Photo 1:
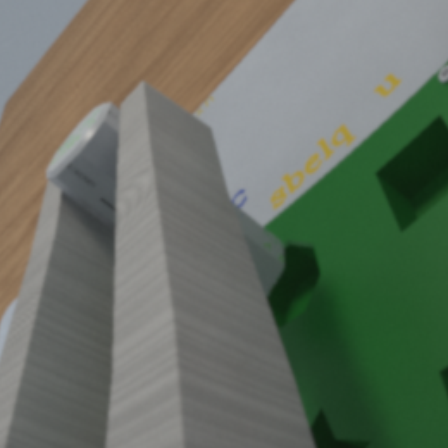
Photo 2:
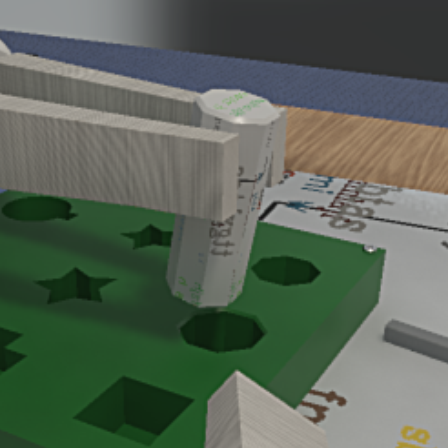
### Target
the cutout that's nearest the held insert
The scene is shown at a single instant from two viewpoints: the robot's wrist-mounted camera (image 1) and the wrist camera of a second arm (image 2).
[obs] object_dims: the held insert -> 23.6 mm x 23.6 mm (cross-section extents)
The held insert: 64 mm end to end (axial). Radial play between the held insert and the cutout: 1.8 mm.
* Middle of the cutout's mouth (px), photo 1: (281, 284)
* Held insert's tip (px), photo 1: (255, 279)
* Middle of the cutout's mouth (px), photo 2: (221, 329)
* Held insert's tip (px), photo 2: (202, 288)
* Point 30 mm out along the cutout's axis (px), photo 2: (224, 248)
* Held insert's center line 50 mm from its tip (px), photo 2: (229, 149)
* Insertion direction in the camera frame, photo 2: [-0.03, 0.87, 0.49]
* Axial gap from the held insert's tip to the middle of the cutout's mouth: 14 mm
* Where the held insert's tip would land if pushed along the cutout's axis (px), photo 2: (201, 326)
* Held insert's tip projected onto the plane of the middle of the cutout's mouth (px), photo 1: (289, 298)
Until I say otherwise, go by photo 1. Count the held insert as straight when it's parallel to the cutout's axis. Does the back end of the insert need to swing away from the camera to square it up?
No
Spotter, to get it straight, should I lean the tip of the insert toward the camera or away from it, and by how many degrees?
Away from the camera, 7°
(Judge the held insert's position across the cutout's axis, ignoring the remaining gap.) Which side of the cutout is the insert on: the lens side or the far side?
the lens side
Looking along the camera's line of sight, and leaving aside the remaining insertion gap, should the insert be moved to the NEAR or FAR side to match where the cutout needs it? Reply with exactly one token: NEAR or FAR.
FAR
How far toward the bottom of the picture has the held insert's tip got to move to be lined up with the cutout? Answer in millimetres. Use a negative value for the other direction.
-2
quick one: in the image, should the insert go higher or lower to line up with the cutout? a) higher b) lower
a
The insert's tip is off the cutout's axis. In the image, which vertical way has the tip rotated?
Down
